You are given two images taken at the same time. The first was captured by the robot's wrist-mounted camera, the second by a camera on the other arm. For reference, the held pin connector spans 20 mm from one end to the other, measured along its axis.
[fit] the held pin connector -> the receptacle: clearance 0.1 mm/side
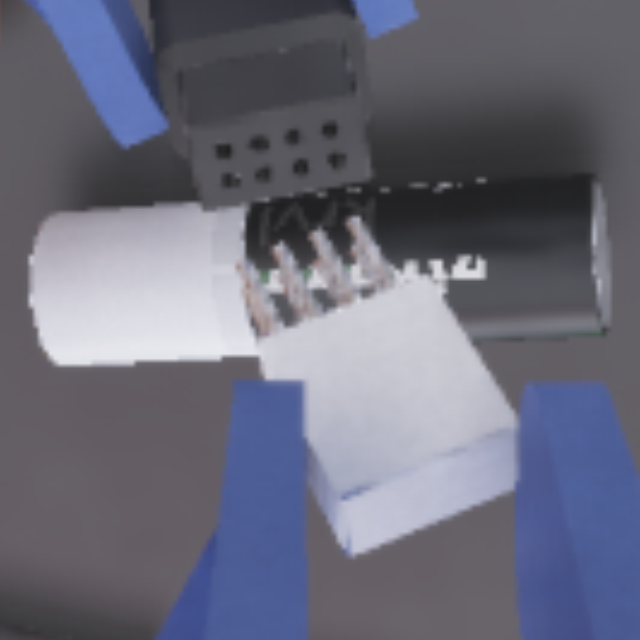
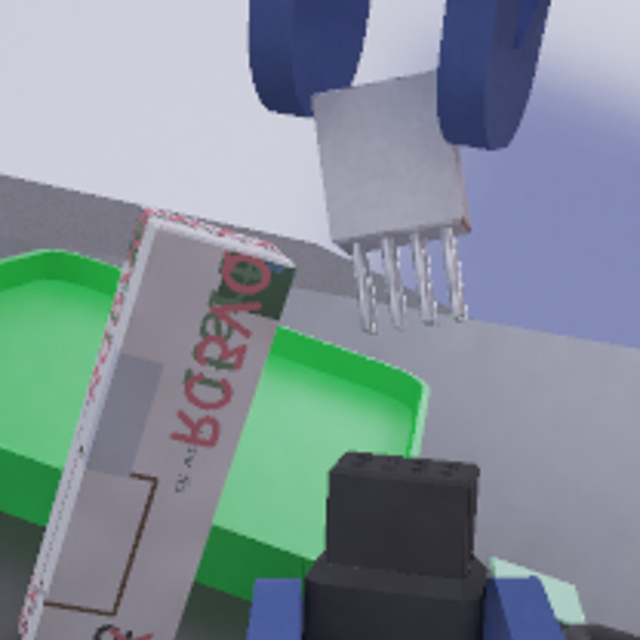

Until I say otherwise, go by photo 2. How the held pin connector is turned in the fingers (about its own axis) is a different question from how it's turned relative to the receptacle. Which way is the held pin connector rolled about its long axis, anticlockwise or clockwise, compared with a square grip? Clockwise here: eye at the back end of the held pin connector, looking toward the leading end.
anticlockwise

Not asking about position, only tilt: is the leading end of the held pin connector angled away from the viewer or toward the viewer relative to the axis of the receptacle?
toward

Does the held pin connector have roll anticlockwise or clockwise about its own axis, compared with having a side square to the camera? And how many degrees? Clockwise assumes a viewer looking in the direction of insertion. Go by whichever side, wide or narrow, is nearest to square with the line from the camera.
clockwise, 8°
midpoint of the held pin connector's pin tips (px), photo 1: x=300, y=255
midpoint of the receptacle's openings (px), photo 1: x=280, y=156
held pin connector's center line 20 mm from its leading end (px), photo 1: x=432, y=490
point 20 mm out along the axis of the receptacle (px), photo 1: x=314, y=327
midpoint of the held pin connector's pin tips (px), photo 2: x=414, y=325
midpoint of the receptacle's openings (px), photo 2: x=405, y=465
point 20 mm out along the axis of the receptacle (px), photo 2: x=421, y=231
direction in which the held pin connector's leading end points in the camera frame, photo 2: [0.13, 0.99, -0.05]
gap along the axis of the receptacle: 12.1 mm
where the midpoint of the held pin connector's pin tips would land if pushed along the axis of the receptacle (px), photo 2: x=405, y=465
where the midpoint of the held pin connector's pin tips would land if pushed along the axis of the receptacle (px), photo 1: x=280, y=157
